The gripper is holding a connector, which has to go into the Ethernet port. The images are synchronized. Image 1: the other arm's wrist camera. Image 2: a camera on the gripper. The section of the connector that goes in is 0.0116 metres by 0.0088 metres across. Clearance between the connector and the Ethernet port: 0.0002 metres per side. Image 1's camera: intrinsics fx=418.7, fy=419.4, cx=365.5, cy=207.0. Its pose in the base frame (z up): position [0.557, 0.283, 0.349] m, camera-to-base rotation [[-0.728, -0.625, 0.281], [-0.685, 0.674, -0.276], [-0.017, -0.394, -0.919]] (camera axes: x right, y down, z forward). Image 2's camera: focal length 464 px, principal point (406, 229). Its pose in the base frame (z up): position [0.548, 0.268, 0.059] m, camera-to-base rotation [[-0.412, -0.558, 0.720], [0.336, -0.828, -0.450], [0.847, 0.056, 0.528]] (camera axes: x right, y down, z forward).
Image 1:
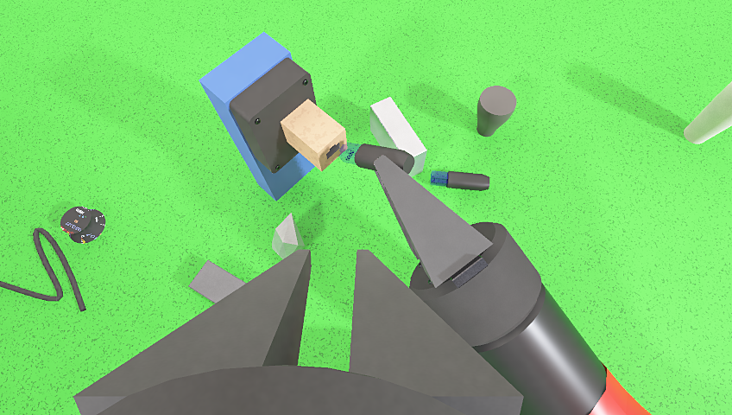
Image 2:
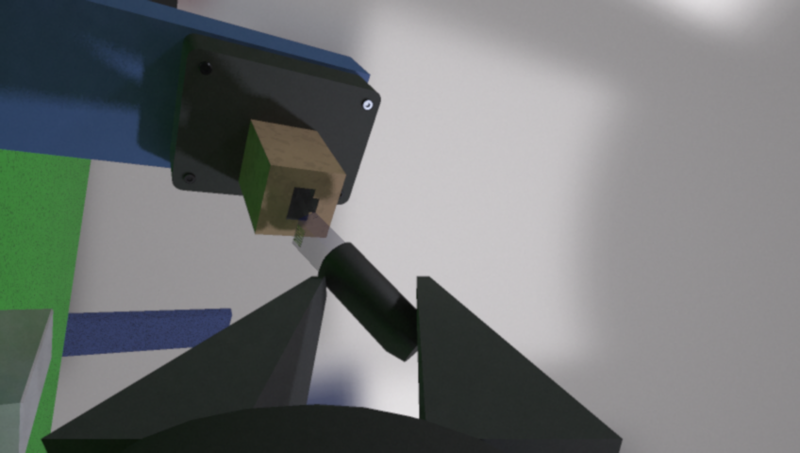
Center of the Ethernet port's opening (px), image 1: (333, 150)
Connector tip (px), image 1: (345, 152)
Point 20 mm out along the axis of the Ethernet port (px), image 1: (354, 168)
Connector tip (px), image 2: (303, 227)
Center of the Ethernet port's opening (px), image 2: (300, 204)
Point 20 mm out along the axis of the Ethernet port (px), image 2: (317, 239)
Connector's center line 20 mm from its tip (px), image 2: (344, 270)
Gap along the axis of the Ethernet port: 6.5 mm
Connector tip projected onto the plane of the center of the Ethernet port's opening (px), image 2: (298, 216)
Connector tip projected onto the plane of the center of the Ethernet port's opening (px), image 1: (338, 146)

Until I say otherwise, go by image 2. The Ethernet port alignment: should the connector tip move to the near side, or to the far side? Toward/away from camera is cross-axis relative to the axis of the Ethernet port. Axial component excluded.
Near side

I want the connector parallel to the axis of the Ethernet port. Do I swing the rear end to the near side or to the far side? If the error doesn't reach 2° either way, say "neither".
Near side

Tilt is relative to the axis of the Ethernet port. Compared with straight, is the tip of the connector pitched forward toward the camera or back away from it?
The tip is pitched forward toward the camera.

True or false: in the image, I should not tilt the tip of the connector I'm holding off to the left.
True

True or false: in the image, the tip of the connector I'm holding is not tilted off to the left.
False

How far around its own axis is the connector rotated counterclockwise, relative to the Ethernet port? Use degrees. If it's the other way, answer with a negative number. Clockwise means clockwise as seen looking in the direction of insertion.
+9.5

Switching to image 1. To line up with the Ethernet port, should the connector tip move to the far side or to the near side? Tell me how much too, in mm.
1.4 mm to the near side

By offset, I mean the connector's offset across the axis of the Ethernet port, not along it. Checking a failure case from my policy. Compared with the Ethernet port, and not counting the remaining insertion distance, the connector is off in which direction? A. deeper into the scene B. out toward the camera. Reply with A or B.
A
